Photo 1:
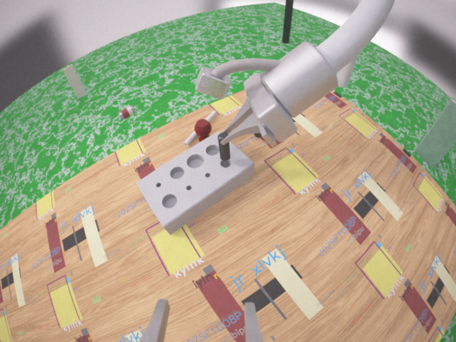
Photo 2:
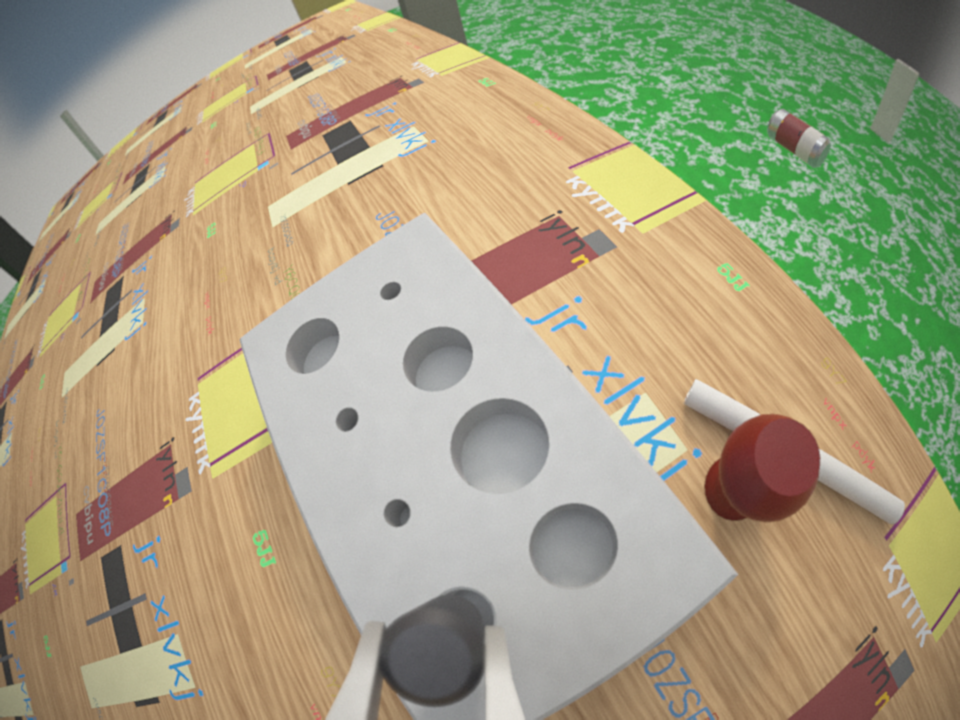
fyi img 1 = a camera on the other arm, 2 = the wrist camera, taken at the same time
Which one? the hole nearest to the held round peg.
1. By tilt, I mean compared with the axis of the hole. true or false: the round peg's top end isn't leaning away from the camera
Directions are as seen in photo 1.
false
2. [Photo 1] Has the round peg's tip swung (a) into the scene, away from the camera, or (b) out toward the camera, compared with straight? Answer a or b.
b
